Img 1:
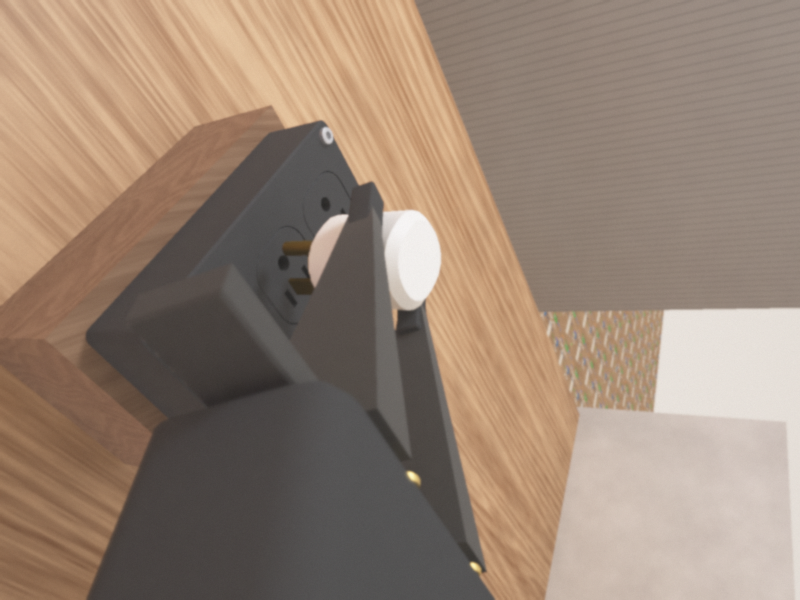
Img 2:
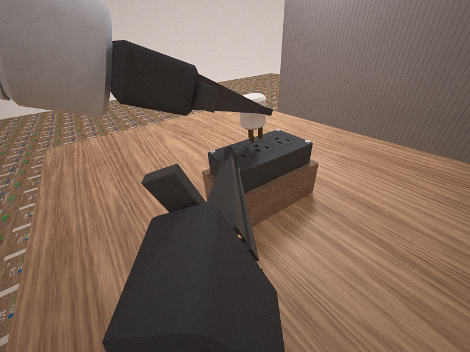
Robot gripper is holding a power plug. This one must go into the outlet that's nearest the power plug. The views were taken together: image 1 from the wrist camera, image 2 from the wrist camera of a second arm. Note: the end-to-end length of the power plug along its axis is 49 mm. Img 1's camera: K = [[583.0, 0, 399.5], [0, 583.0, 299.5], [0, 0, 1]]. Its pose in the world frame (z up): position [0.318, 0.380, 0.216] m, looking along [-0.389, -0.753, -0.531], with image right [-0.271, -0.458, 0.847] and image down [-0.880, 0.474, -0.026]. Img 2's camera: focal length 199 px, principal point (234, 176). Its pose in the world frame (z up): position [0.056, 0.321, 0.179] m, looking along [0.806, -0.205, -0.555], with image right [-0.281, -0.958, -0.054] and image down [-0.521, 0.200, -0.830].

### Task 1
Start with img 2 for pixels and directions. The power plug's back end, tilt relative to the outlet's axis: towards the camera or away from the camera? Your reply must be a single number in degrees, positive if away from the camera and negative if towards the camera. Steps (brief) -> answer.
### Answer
If it were straight, the power plug would be seen about 67° from end-on
It's seen about 64° from end-on
Its back end leans 67 - 64 = 3° towards the camera, so its tip points away from the camera
So: -3
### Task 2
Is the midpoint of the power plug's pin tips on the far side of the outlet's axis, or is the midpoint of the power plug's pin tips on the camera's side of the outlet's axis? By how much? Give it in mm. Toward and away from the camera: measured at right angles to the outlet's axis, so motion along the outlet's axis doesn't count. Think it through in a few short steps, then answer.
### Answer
Img 2: tip at (253, 139), outlet at (259, 147)
Img 1: tip at (294, 262), outlet at (292, 275)
Let g be the gap along the axis, d the offset away from img 2's camera, and s the offset to the right in img 2
s ≈ -7.6 mm
In img 2 it looks 9.8 mm out along the axis: 0.9 g + 0.43 d + 0.01 s = 9.8
In img 1 it looks -4.4 mm across the axis (down is positive): -1.0 d - 0.04 s = -4.4
Solving: g = 8.7 mm, d = 4.7 mm
So: far side, 4.7 mm
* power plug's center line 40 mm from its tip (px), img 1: (394, 260)
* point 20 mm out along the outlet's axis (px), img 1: (337, 272)
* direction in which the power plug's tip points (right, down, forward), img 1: [-0.84, -0.02, 0.54]
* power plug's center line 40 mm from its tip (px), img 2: (252, 104)
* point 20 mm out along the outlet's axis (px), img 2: (259, 131)
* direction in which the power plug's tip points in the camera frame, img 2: [0.08, 0.80, 0.59]
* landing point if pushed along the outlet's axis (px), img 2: (253, 145)
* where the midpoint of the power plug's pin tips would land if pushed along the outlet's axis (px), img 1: (275, 263)
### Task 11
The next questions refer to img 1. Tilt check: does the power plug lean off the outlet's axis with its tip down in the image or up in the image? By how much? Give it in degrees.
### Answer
up, 3 degrees
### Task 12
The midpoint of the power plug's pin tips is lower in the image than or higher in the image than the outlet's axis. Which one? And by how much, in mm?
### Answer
higher, 4.5 mm
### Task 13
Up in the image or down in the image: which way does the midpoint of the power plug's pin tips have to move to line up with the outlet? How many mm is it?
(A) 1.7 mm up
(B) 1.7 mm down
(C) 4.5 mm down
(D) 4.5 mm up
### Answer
C
